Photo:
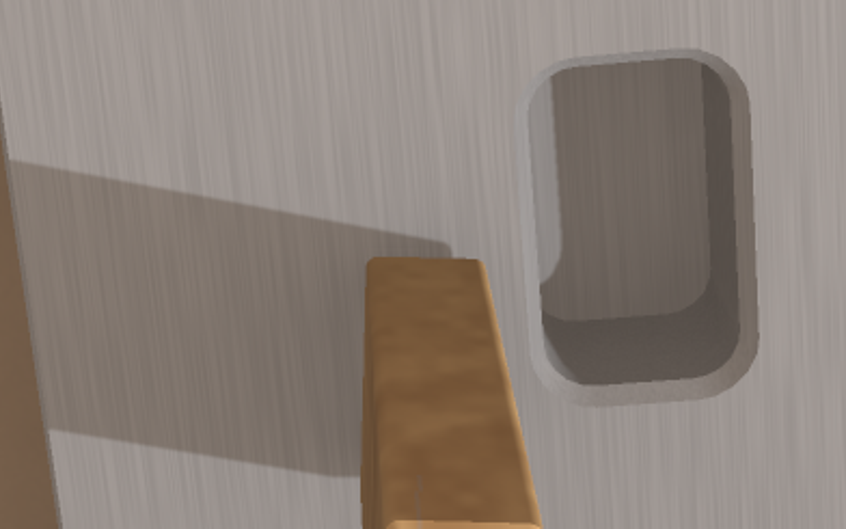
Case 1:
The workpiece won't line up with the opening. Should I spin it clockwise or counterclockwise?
Spin it 6° counterclockwise.
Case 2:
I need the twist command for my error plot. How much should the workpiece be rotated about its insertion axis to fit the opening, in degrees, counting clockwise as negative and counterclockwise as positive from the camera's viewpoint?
6°
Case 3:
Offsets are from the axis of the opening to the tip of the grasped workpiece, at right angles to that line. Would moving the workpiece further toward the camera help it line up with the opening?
Yes
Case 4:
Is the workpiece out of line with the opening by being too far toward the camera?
No
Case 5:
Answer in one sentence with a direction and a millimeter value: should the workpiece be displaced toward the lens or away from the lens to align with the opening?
It should be displaced 7 mm toward the lens.
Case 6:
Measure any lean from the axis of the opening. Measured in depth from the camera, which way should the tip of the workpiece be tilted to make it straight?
Toward the camera
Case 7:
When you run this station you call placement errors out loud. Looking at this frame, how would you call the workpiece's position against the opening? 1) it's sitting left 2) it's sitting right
1
